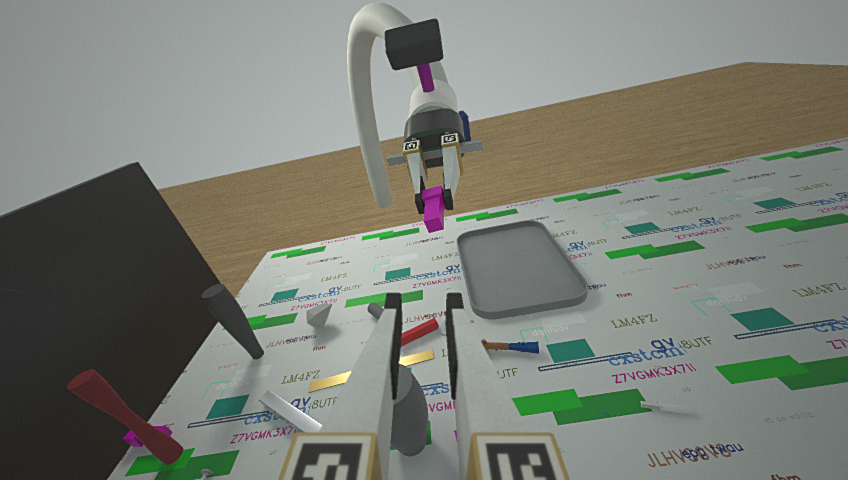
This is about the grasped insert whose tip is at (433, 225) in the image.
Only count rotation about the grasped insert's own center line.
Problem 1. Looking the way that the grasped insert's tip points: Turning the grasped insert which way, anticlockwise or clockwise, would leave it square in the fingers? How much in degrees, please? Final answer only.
anticlockwise, 8 deg
